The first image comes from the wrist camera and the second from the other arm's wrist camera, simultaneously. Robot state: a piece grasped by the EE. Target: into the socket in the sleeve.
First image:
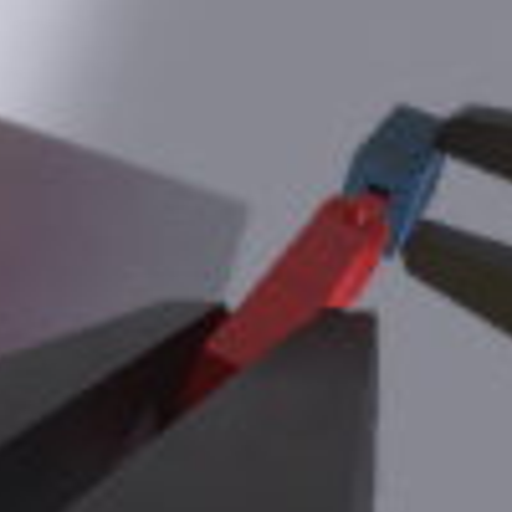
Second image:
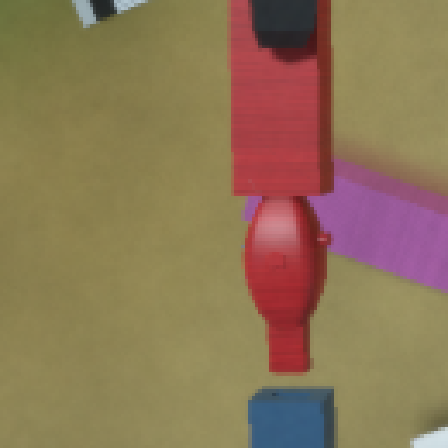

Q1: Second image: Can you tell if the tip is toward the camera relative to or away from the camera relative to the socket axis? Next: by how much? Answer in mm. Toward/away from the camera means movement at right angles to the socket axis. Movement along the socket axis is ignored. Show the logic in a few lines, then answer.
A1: The second image: tip at (290, 371), socket at (291, 394)
The first image: tip at (367, 214), socket at (372, 207)
Let g be the gap along the axis, d the offset away from the second image's camera, and s the offset to the right in the second image
s ≈ 0.0 mm
In the second image it looks 2.5 mm out along the axis: 0.97 g + 0.23 d = 2.5
In the first image it looks 0.0 mm across the axis (right is positive): -0.85 d - 0.53 s = 0.0
Solving: g = 2.6 mm, d = 0.0 mm
Answer: 0.0 mm

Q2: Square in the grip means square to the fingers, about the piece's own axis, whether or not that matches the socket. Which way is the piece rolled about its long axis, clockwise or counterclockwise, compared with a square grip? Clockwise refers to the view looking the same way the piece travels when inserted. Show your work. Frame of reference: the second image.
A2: Across its tip, its midline runs from (272, 370) to (308, 371)
Square in the fingers, that would run from (271, 372) to (309, 370)
So it's rolled about 24° clockwise
Answer: Clockwise
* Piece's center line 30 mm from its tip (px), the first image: (292, 314)
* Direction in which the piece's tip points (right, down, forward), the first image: [0.01, -0.19, 0.98]
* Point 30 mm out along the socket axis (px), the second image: (281, 118)
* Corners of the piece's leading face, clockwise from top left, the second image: (269, 373), (276, 368), (311, 369), (305, 374)
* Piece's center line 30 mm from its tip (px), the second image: (281, 93)
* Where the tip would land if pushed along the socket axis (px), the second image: (291, 394)
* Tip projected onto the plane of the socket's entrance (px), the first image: (372, 207)
